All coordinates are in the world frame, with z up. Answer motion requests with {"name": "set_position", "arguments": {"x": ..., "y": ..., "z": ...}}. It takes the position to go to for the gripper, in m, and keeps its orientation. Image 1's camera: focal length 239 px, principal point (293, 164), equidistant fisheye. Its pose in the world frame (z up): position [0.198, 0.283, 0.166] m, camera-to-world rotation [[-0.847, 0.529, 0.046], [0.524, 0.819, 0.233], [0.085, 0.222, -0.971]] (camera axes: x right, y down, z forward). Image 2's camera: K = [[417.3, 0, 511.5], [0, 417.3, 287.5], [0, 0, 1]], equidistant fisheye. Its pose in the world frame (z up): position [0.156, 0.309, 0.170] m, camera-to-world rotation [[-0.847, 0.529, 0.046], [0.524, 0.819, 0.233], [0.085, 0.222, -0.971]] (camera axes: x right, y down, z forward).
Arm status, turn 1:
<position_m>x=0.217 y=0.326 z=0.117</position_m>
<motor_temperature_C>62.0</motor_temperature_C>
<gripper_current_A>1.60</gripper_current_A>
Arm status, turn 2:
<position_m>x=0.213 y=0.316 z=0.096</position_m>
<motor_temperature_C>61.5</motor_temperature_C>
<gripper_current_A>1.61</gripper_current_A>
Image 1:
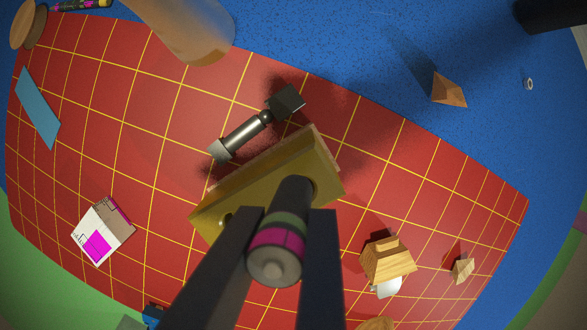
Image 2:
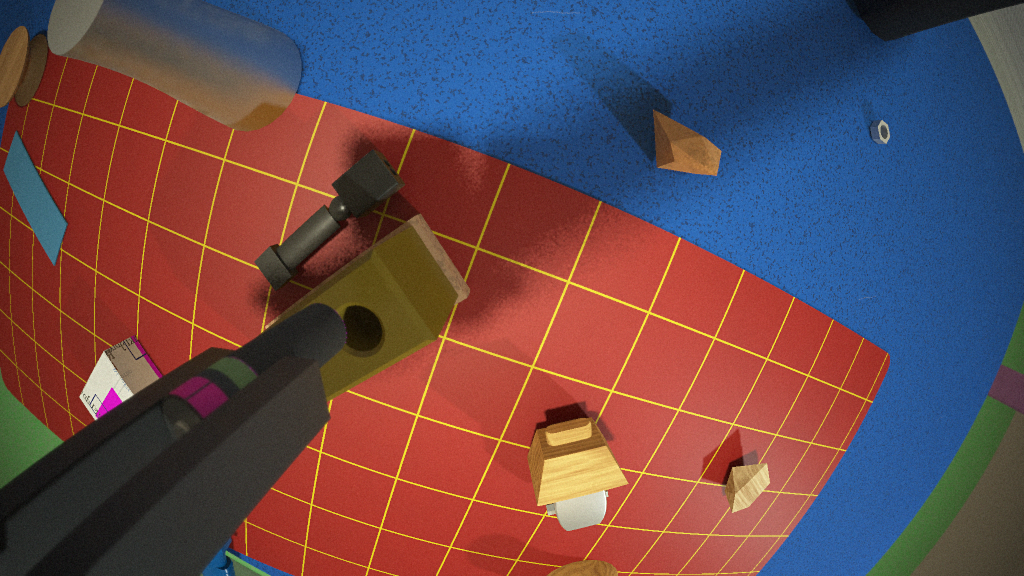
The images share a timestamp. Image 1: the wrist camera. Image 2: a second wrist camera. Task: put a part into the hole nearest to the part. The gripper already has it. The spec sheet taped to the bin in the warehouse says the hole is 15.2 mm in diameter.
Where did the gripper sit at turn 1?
x=0.217 y=0.326 z=0.117

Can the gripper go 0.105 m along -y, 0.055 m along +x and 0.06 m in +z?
{"name": "set_position", "arguments": {"x": 0.268, "y": 0.211, "z": 0.156}}

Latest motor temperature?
61.5 C
